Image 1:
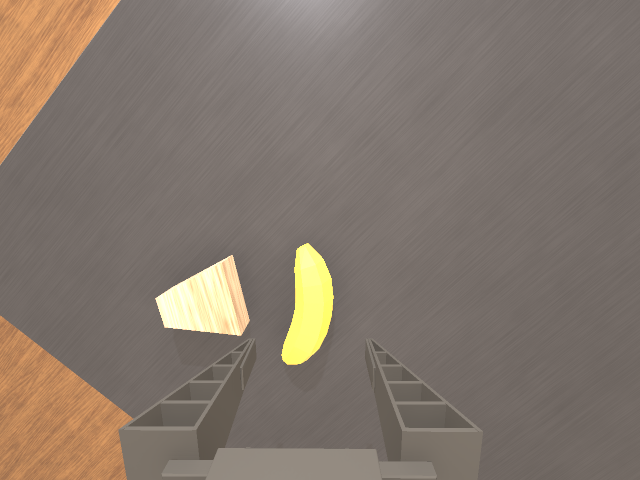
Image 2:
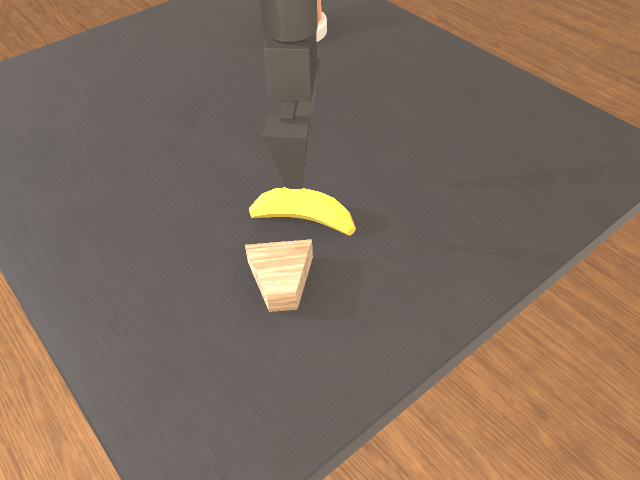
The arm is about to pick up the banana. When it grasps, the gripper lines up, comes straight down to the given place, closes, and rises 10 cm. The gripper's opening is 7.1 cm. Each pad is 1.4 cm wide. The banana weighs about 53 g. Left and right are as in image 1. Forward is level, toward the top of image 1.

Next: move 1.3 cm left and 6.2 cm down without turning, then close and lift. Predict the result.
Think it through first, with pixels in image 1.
Open fingertips: (258, 308) and (340, 307)
Their height above the table: 1.0 cm
Way in: clear.
The fingers overlap it by 1.8 cm from their tips.
Width at the pads: 3.2 cm
Once gripped, the pads press on it head-on.
Weight: about 53 g
Center of mass: (308, 311), 0.4 cm horizontally from the middle of where it's gripped
The pads can hold that.
Answer: It's held firmly, and lifts cleanly.

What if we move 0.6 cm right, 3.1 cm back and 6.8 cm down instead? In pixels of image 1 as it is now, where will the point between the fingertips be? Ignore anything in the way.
(320, 337)

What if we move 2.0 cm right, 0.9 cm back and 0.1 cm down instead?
(341, 361)

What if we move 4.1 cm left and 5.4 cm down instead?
(264, 311)

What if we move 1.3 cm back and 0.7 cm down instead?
(311, 359)
